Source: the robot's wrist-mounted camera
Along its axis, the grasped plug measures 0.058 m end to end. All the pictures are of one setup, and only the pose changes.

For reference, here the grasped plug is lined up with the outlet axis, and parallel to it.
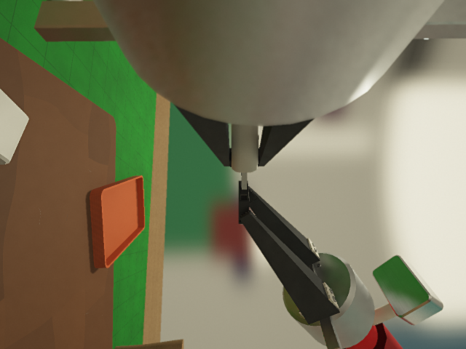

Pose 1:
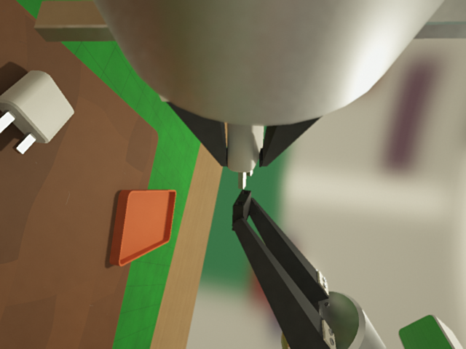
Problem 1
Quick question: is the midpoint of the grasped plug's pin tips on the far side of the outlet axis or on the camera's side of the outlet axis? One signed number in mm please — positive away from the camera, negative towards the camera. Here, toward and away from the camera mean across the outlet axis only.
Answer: 2.7
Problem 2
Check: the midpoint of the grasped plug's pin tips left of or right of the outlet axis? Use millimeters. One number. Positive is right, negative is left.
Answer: 1.6
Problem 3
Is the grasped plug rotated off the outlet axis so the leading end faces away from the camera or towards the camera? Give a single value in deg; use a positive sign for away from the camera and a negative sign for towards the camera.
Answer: 9
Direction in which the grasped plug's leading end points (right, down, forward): [0.01, 0.88, 0.47]
